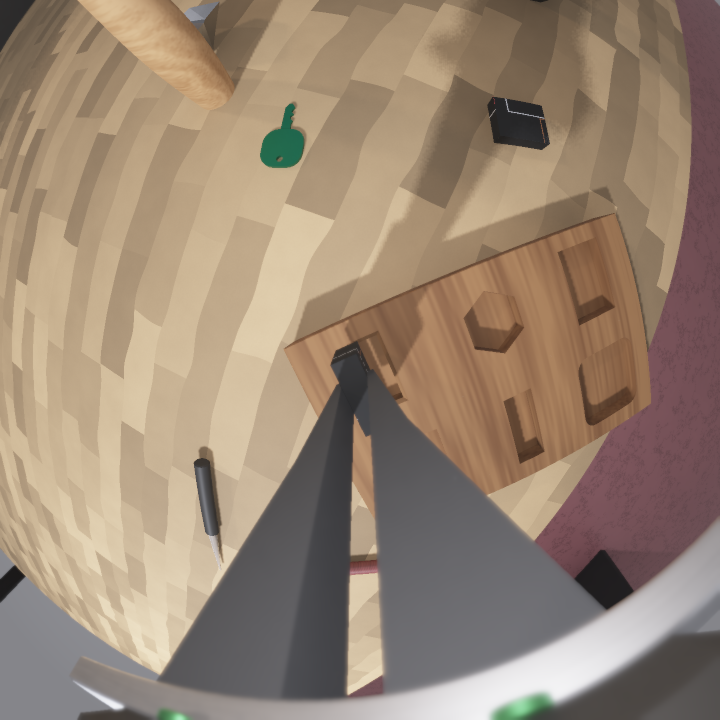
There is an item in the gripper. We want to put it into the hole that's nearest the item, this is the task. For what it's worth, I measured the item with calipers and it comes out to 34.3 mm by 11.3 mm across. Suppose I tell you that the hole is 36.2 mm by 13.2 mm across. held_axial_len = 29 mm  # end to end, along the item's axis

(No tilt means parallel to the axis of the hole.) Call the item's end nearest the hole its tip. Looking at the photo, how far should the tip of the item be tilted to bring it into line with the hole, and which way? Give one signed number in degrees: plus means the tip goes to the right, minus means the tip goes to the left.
3°

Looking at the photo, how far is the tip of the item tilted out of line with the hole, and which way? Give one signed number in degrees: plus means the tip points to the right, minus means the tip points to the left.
-3°

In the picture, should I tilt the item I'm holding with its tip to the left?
No

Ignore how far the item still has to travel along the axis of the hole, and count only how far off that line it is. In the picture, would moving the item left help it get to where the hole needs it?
No

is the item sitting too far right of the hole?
no
